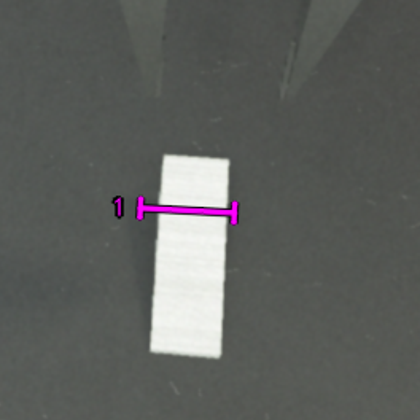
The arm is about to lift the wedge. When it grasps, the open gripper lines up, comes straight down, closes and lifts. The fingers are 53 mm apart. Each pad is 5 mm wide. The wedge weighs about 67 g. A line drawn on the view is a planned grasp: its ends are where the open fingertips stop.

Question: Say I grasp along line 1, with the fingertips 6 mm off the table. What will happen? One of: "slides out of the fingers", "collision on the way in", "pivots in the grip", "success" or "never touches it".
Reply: success
